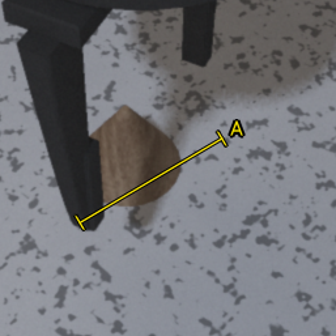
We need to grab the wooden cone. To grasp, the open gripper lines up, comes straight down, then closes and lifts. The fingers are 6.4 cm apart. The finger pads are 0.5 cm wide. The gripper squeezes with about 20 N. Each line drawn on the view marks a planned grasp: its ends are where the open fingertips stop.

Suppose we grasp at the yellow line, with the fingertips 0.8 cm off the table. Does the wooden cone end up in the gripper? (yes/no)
no
